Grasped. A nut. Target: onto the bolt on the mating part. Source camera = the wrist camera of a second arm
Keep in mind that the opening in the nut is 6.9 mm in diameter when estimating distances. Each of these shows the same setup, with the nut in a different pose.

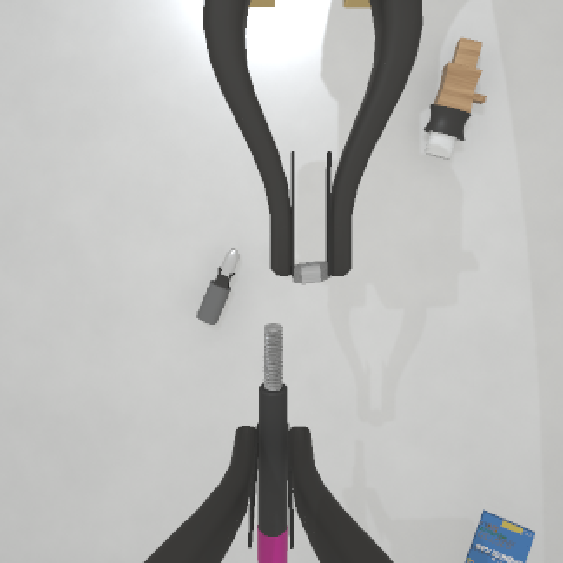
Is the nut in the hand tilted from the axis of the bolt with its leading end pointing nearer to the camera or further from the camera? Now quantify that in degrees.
Nearer, 6°
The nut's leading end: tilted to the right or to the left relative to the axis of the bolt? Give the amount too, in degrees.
Right, 7°
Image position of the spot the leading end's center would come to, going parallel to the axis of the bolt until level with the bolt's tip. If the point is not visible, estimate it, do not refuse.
[311, 326]

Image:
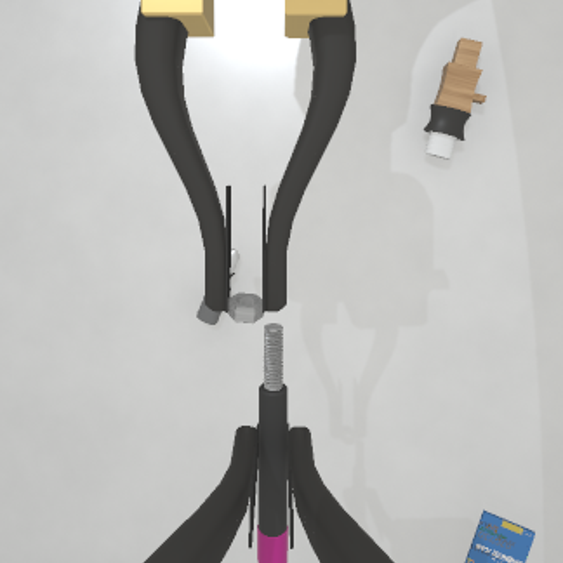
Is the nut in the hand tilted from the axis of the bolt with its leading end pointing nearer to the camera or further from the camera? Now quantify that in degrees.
Further, 8°
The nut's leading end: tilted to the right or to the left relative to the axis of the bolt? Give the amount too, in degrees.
Left, 5°
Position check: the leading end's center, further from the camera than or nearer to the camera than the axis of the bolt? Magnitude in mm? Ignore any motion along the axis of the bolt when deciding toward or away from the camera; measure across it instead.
0 mm
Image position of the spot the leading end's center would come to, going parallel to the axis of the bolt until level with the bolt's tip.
[245, 326]

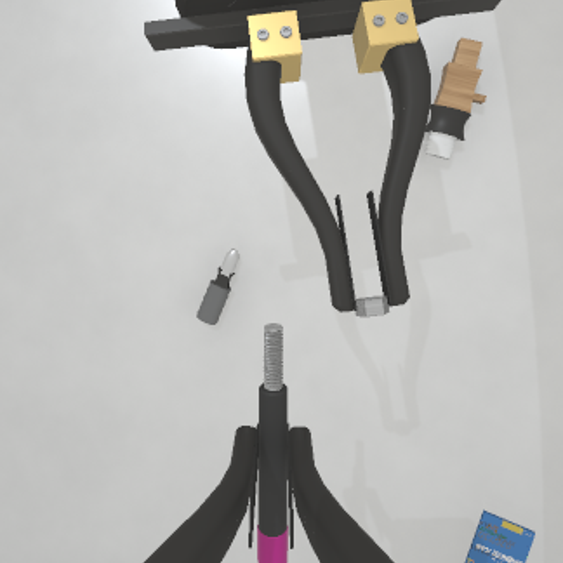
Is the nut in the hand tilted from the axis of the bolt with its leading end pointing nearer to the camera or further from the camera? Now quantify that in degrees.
Nearer, 12°
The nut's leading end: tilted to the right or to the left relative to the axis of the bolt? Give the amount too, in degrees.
Right, 8°
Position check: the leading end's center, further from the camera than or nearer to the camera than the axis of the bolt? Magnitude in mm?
Further, 10 mm
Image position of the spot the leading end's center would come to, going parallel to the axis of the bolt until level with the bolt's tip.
[372, 319]

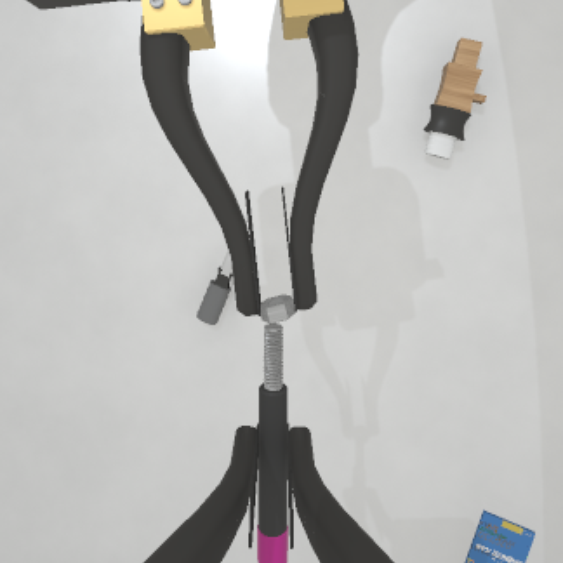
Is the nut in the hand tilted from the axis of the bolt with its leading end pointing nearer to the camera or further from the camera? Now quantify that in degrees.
0°
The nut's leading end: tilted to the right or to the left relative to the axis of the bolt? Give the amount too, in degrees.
Right, 15°
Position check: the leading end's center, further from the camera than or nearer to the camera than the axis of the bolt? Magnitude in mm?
Further, 1 mm
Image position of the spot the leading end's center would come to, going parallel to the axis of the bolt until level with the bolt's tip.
[279, 325]

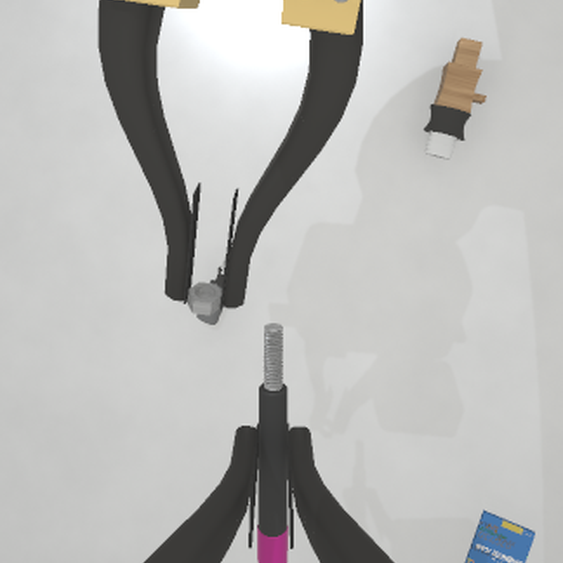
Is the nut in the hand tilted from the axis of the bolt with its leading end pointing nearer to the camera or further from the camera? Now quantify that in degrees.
Further, 20°
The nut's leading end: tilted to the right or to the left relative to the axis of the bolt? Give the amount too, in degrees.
Left, 6°
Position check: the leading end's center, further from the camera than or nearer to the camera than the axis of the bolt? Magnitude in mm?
Further, 7 mm
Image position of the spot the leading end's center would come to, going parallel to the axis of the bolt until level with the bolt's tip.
[204, 320]

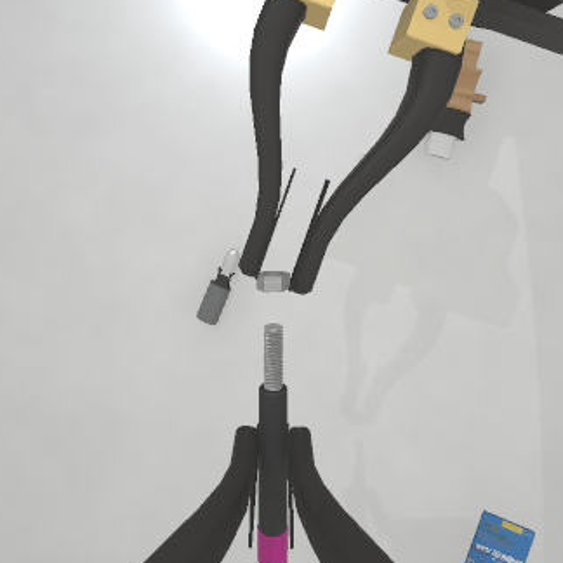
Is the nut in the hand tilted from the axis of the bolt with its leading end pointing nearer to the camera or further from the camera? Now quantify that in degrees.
Nearer, 3°
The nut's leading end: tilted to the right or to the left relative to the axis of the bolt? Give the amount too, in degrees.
Right, 1°
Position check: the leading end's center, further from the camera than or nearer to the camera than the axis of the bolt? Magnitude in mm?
Further, 8 mm
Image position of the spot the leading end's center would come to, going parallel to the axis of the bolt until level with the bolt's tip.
[273, 317]

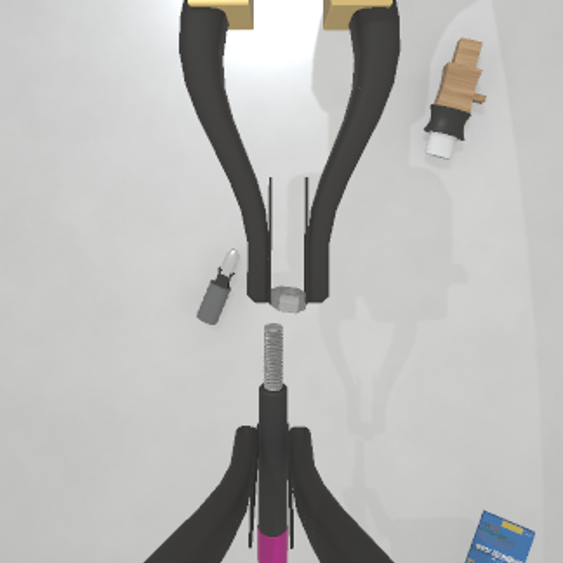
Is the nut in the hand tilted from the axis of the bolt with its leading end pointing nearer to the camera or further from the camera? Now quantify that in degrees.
0°
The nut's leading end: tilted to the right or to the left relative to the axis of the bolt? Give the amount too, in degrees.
Left, 7°
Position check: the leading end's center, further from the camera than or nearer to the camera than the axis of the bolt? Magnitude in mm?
Nearer, 1 mm
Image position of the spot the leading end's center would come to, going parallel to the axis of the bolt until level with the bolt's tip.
[287, 327]

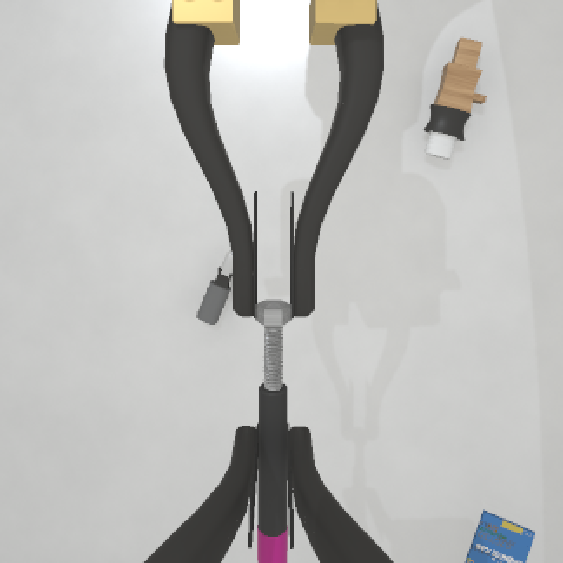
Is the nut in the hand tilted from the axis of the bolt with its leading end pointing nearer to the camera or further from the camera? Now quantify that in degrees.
0°
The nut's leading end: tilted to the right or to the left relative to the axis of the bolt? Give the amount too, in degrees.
0°
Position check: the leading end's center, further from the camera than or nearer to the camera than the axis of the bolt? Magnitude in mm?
0 mm
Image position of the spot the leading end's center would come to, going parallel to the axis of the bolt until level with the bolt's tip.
[273, 326]
